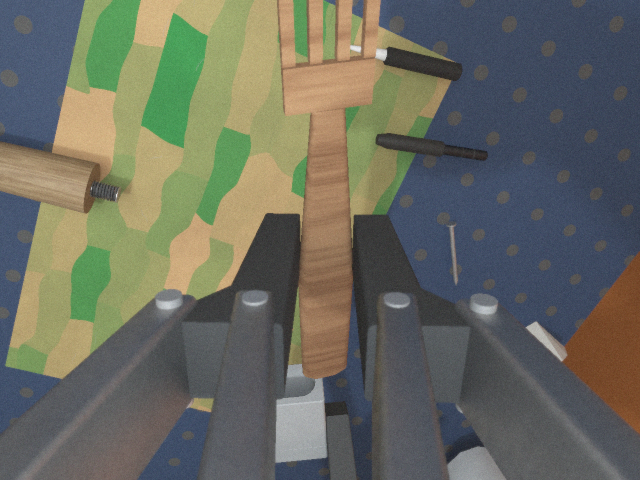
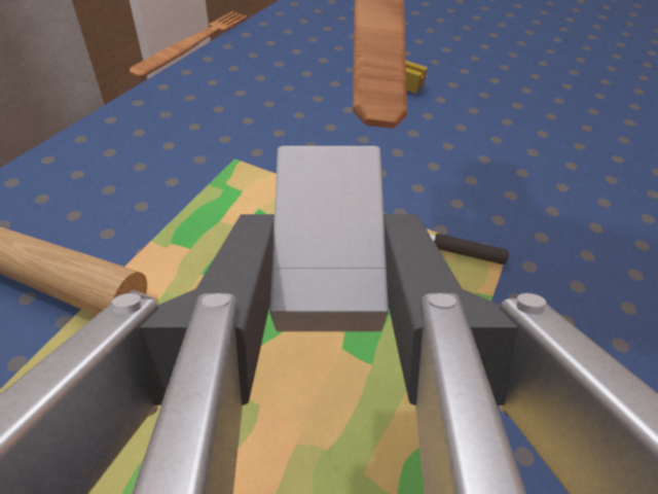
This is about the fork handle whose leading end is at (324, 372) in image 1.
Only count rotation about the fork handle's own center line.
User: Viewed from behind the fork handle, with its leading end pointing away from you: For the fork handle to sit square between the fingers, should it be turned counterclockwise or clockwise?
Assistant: Clockwise
